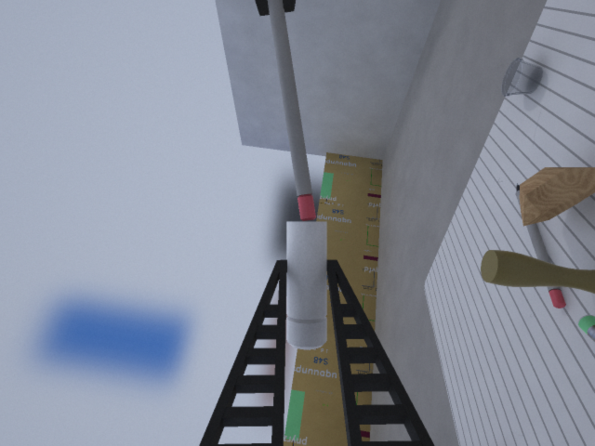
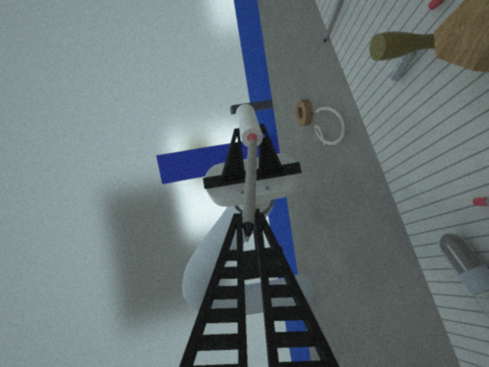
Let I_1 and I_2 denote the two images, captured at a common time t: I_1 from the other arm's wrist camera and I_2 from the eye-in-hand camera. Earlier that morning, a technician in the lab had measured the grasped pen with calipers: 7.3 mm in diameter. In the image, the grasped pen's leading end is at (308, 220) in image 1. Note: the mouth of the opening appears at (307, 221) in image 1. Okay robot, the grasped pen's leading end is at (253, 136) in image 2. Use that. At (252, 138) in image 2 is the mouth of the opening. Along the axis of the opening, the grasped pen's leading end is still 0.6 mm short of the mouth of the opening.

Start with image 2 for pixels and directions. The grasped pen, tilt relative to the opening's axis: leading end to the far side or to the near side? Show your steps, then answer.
Leading end at (253, 136)
50 mm back along its center line: (251, 168)
If it were straight, that would be at (262, 169)
The difference has a component of 3.5 px to the near side
At about 1.15 px/mm, that's 3.5 / 1.15 = 3.0 mm
Its tail end leans asin(3.0 / 50) = 3° that way, so its leading end points to the far side
Answer: far side
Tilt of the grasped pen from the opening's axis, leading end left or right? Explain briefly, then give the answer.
Leading end at (253, 136)
50 mm back along its center line: (251, 168)
If it were straight, that would be at (262, 169)
The difference has a component of 10.1 px left
At about 1.4 px/mm, that's 10.1 / 1.4 = 7.2 mm
Its tail end leans asin(7.2 / 50) = 8° that way, so its leading end points right
Answer: right
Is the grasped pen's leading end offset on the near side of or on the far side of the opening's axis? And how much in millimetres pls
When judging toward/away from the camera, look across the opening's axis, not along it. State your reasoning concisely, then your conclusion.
Image 2: leading end at (253, 136), opening at (252, 138)
Image 1: leading end at (308, 220), opening at (307, 221)
Let g be the gap along the axis, d the offset away from image 2's camera, and s the offset to the right in image 2
s ≈ 1.0 mm
In image 2 it looks -0.8 mm out along the axis: 0.48 g + 0.88 d = -0.8
In image 1 it looks 0.6 mm out along the axis: 1.0 g = 0.6
Solving: g = 0.6 mm, d = -1.2 mm
Answer: near side, 1.2 mm
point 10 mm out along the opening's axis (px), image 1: (307, 200)
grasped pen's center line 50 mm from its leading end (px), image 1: (292, 115)
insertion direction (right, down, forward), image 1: [0.00, 1.00, 0.02]
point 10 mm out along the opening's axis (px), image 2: (253, 143)
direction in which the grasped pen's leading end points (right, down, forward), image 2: [0.04, -0.59, 0.81]
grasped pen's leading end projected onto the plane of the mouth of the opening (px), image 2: (253, 136)
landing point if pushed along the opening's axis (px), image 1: (308, 221)
